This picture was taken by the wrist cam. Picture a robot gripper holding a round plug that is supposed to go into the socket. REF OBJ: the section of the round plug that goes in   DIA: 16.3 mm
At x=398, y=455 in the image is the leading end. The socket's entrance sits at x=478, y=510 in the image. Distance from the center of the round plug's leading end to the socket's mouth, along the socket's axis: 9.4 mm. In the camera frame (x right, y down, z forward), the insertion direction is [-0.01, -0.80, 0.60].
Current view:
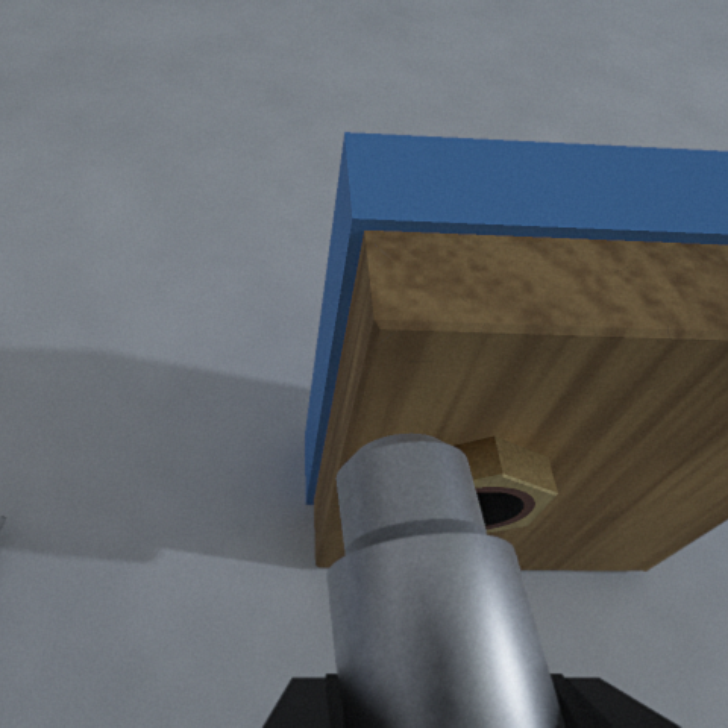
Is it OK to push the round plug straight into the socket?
No. Swing the round plug's back end 3° left and 2° closer to the camera, pivoting on its leading end. Shift the round plug 10.4 mm right and 43.6 mm farther from the camera. Then push it straight in.
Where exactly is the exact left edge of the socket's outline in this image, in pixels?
x=434, y=515
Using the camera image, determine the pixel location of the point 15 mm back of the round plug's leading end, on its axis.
x=420, y=575
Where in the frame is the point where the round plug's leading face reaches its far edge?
x=403, y=473
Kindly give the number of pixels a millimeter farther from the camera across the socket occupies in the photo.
2.1
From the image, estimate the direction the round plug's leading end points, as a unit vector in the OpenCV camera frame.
[-0.08, -0.81, 0.58]
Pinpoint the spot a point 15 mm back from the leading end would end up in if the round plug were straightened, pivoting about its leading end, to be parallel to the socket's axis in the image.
x=412, y=575
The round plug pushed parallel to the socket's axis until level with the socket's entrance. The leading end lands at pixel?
x=390, y=393
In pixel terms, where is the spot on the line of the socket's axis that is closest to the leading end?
x=488, y=560
